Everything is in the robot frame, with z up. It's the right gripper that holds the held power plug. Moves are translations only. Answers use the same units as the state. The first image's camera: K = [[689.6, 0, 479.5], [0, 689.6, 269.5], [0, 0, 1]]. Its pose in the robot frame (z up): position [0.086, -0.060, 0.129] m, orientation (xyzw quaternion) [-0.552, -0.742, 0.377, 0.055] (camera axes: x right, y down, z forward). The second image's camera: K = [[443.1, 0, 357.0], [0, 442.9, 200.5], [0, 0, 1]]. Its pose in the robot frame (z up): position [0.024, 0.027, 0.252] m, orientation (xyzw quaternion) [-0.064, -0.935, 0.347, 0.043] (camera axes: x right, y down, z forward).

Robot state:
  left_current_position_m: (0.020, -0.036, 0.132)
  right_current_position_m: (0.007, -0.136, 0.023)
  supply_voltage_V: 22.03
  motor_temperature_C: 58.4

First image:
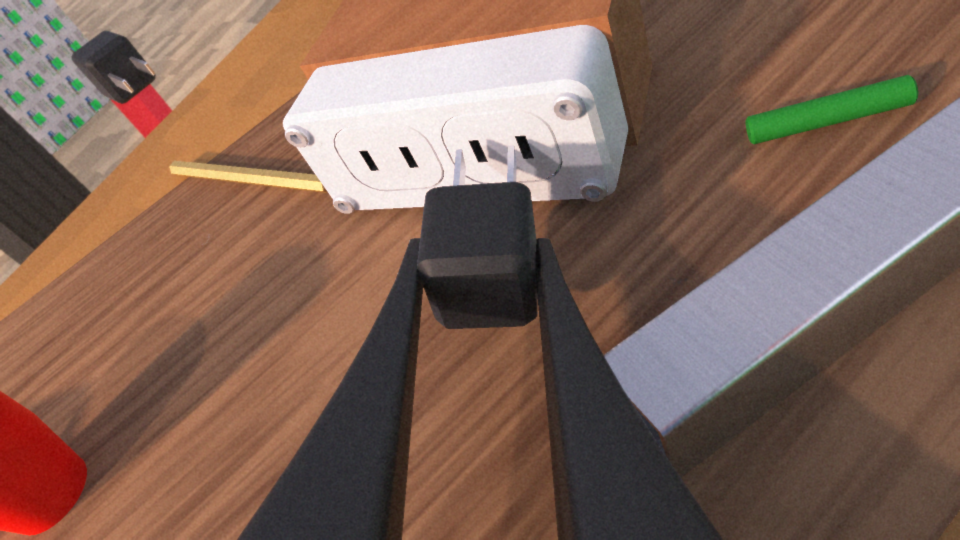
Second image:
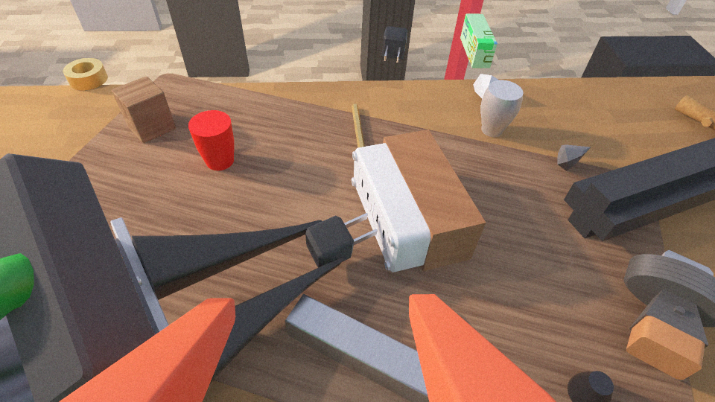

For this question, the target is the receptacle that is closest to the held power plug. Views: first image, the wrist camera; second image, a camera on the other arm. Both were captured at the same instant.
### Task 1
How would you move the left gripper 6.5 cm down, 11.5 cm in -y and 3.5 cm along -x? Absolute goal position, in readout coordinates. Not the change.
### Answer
(-0.015, -0.151, 0.067)
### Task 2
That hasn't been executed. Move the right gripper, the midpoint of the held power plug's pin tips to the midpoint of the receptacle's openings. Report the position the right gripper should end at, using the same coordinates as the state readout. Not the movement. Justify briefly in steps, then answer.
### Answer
Now at (0.007, -0.136, 0.023)
Move by (-0.006, 0.001, -0.003)
x: 0.007 - 0.006 = 0.001
y: -0.136 + 0.001 = -0.135
z: 0.023 - 0.003 = 0.020
=> (0.001, -0.135, 0.020)
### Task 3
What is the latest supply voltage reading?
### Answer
22.03 V
